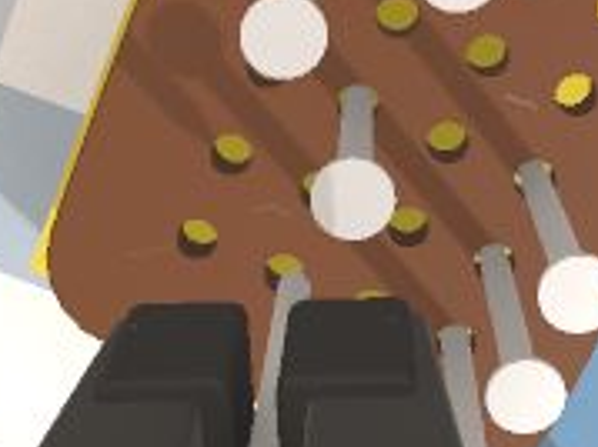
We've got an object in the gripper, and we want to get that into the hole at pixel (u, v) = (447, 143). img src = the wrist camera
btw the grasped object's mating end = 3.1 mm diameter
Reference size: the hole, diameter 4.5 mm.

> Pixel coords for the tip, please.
(296, 270)
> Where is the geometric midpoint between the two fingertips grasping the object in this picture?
(274, 411)
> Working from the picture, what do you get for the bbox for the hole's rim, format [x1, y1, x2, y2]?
[426, 122, 469, 163]
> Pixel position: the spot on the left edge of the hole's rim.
(426, 142)
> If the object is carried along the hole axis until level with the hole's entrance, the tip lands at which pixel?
(301, 239)
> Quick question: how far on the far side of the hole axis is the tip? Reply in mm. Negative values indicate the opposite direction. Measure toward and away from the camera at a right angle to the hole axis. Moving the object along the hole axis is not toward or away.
11
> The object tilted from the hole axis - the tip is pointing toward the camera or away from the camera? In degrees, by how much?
toward, 1°
